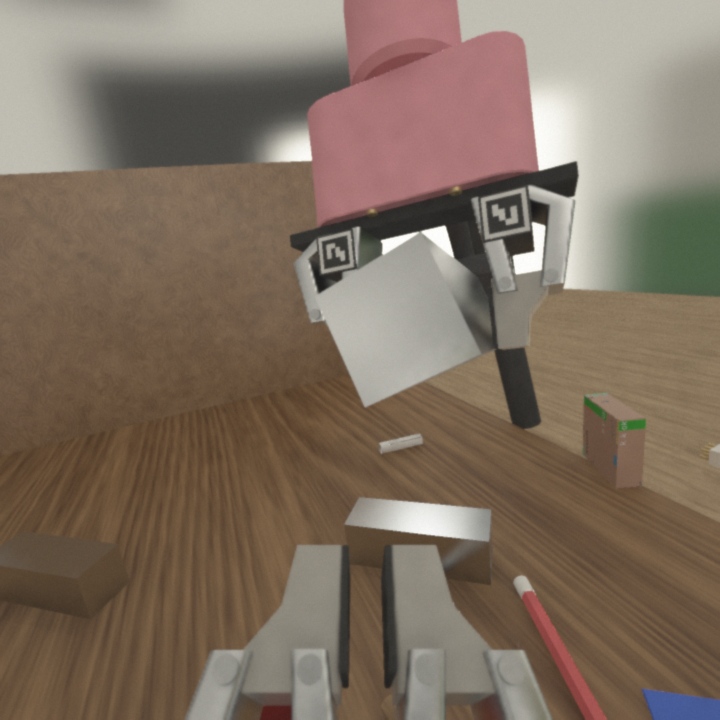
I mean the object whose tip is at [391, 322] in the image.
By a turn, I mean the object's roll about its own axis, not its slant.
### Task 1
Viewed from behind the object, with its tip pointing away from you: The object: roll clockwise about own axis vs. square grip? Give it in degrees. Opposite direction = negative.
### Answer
19

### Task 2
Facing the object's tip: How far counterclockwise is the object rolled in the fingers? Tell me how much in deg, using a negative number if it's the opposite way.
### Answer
19

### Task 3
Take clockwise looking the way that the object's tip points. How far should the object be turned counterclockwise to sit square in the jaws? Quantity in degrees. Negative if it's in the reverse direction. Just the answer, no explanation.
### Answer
19

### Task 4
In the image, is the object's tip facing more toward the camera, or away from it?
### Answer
toward

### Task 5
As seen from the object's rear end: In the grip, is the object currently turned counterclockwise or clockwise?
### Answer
clockwise
